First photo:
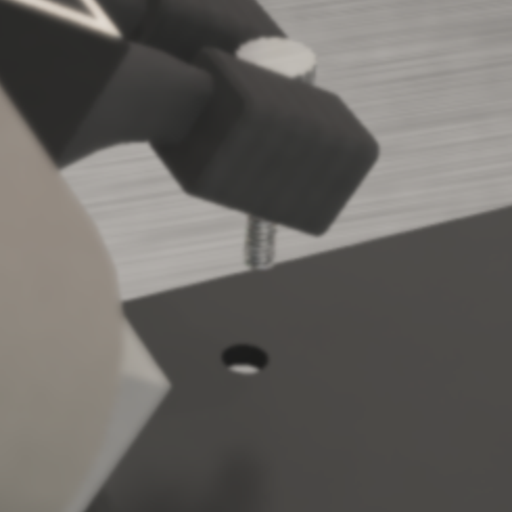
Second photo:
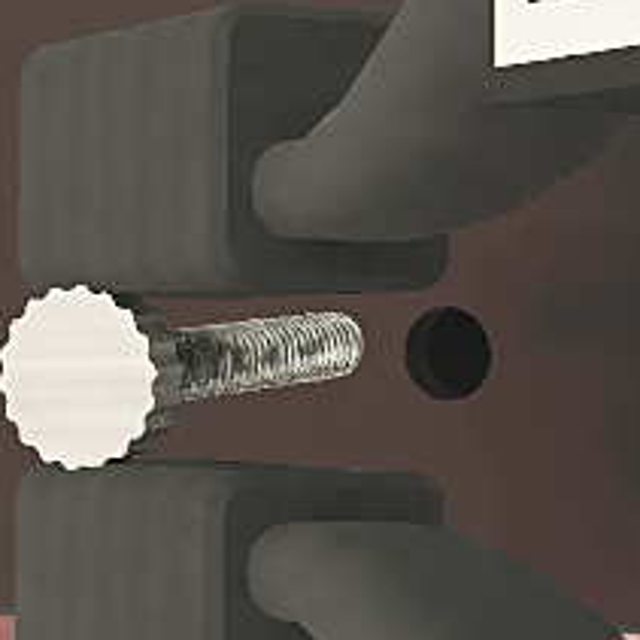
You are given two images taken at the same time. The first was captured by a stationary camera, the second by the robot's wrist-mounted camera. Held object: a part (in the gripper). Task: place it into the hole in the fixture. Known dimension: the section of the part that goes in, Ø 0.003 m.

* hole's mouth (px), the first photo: [245, 358]
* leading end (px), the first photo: [258, 261]
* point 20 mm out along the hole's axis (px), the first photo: [260, 182]
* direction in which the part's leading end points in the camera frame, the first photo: [0.00, 0.82, 0.57]
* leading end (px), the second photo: [335, 344]
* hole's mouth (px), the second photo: [447, 353]
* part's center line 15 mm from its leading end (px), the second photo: [166, 366]
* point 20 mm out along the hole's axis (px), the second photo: [247, 383]
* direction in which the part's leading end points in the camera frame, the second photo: [0.56, -0.07, 0.82]
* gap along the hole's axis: 12.0 mm
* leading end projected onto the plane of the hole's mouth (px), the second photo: [449, 329]
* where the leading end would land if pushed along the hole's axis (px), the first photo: [249, 365]
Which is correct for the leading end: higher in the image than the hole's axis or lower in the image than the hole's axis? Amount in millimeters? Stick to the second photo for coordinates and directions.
higher, 1.1 mm
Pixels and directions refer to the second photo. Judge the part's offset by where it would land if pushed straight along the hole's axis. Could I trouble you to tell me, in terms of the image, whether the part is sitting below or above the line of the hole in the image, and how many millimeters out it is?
Above, 1.1 mm
